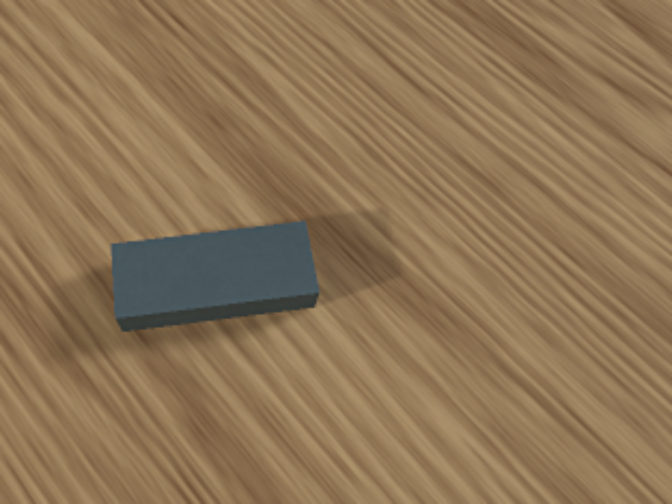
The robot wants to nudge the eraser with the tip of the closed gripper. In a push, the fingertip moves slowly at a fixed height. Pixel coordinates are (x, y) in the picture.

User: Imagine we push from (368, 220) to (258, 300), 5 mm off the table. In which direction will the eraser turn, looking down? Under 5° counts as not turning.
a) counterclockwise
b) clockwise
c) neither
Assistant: b
